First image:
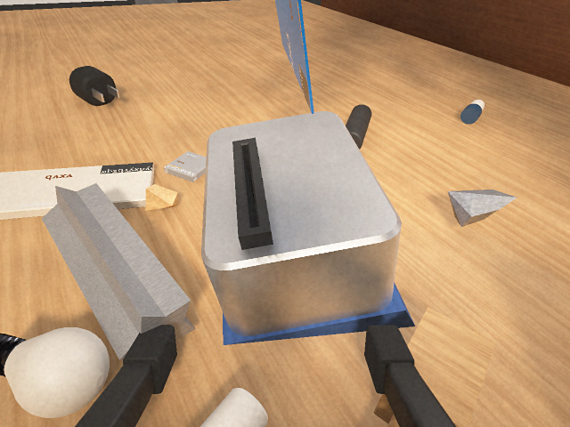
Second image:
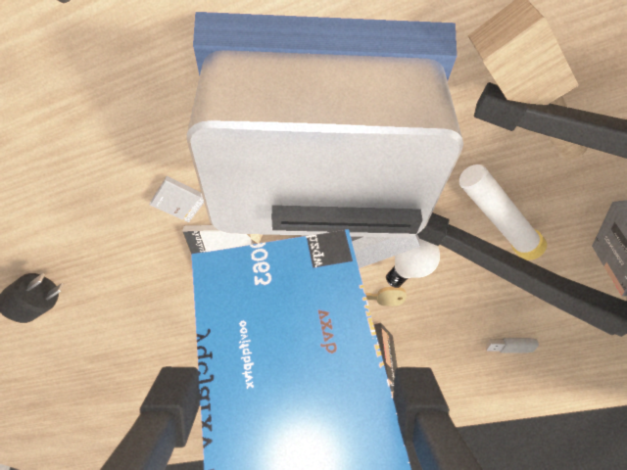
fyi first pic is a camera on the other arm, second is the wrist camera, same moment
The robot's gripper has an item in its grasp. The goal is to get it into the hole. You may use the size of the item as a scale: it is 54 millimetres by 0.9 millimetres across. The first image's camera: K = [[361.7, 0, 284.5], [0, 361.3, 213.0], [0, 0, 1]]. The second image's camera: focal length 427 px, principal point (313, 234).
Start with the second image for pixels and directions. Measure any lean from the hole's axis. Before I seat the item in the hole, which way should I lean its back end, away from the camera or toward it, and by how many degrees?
Toward the camera, by 5 degrees.
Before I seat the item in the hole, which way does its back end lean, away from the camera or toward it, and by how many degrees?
Away from the camera, by 5 degrees.
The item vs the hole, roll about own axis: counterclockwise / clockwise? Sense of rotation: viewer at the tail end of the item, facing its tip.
Counterclockwise
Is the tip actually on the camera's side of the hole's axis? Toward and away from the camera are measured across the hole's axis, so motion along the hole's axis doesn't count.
Yes
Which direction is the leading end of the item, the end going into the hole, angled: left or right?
left
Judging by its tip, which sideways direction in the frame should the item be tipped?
Right
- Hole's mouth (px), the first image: (248, 178)
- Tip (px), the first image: (296, 75)
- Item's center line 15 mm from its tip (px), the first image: (291, 39)
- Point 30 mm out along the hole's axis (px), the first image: (231, 104)
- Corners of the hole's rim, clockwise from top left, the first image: (241, 144), (247, 143), (257, 225), (249, 226)
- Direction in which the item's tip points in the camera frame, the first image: [0.16, 0.61, 0.78]
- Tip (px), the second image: (271, 241)
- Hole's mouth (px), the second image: (346, 225)
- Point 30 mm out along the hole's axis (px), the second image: (349, 289)
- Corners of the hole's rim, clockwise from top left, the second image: (281, 222), (411, 225), (409, 228), (281, 225)
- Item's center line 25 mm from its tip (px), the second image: (282, 311)
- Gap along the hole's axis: 25 mm
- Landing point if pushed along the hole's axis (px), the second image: (275, 184)
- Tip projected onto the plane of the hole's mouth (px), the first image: (301, 131)
